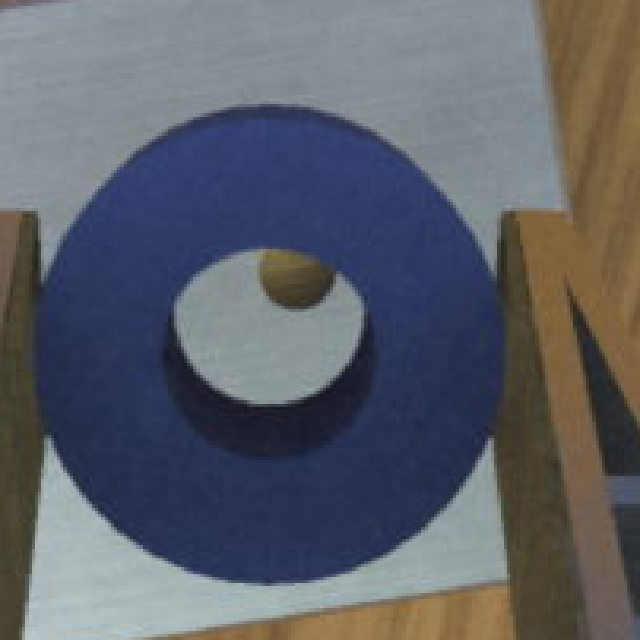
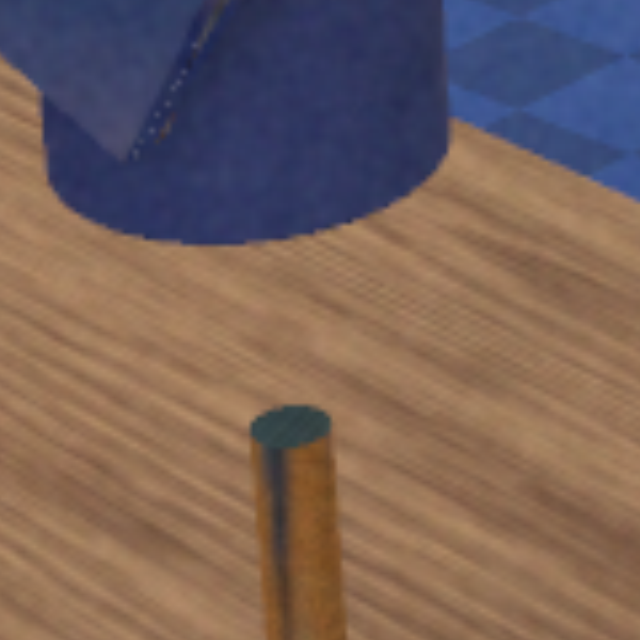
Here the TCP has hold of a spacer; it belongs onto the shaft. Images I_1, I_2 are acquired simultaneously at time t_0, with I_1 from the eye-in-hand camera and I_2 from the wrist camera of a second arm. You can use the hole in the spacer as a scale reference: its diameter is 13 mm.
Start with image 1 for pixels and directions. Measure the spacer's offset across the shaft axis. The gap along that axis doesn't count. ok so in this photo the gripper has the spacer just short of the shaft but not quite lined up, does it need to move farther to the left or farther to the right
farther to the right
